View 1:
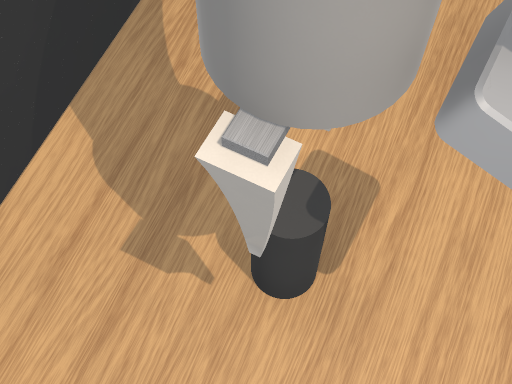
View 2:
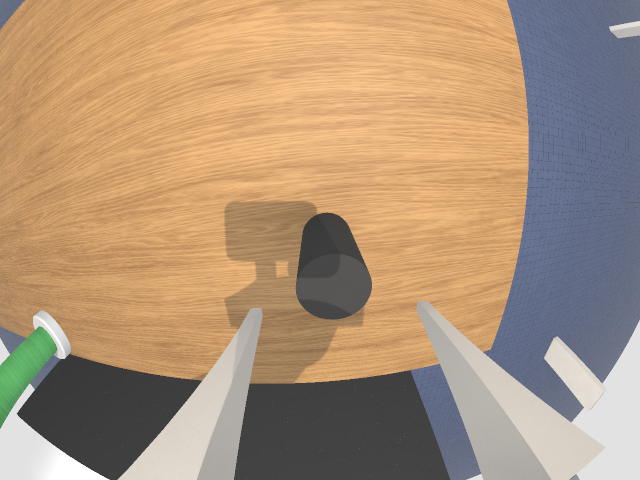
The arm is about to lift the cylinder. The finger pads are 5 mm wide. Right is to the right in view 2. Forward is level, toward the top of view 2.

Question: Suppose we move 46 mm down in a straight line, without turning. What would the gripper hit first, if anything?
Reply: Nothing
